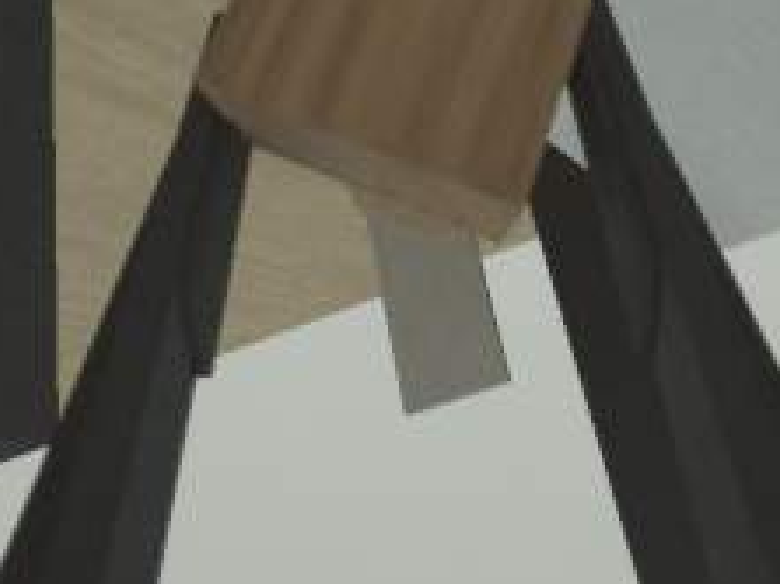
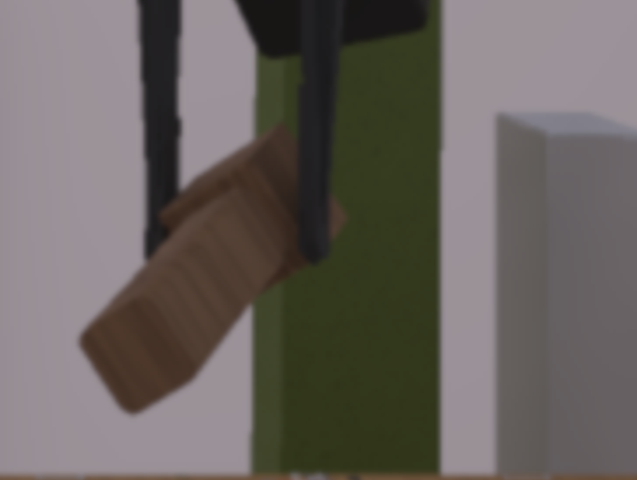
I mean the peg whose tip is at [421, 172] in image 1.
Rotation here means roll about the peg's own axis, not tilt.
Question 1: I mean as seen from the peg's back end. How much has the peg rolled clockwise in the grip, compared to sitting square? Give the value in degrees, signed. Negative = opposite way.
23
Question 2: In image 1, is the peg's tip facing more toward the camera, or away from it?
away
